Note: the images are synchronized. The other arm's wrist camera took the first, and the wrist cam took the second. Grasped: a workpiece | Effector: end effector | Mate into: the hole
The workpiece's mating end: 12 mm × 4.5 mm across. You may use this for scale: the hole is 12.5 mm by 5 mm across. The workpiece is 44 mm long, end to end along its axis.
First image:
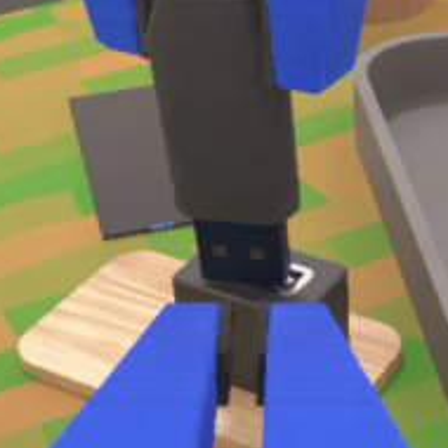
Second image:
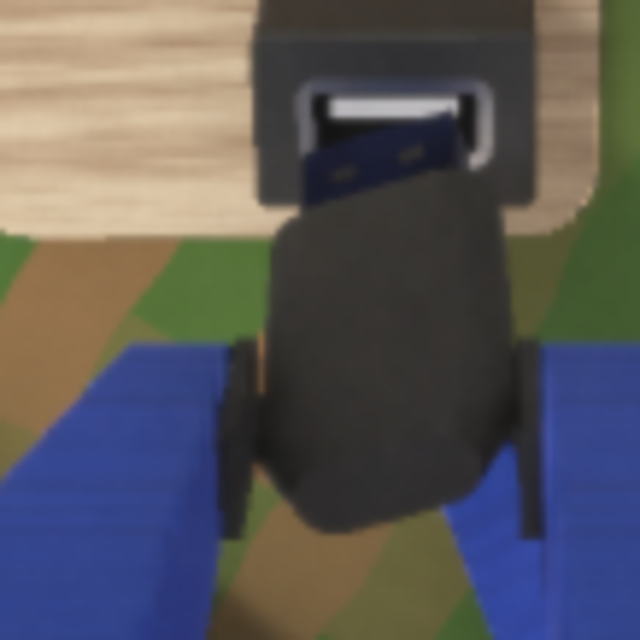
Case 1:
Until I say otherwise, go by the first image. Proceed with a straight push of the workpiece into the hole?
Not yet. Tilt the workpiece's rear end 2 degrees right and 5 degrees away from the camera, pivoting on its tip. Turn it 18 degrees clockwise, as seen from its rear end. Shift the workpiece 1.8 mm right and 1.4 mm away from the camera. Then push it straight in.
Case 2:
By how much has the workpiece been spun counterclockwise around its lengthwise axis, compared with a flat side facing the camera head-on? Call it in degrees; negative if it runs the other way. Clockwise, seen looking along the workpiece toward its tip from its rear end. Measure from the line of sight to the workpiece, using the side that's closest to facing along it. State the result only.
-19
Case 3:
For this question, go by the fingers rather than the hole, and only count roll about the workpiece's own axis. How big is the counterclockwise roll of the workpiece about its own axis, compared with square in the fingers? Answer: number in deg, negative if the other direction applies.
18
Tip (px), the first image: (246, 273)
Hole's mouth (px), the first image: (259, 271)
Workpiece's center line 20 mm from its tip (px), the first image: (231, 156)
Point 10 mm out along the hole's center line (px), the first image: (254, 211)
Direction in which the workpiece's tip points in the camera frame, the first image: [0.07, 0.72, 0.69]
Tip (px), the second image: (386, 154)
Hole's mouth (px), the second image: (395, 124)
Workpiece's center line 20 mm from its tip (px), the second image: (387, 287)
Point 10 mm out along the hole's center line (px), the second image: (392, 173)
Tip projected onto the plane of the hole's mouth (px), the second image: (386, 151)
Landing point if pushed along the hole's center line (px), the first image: (247, 278)
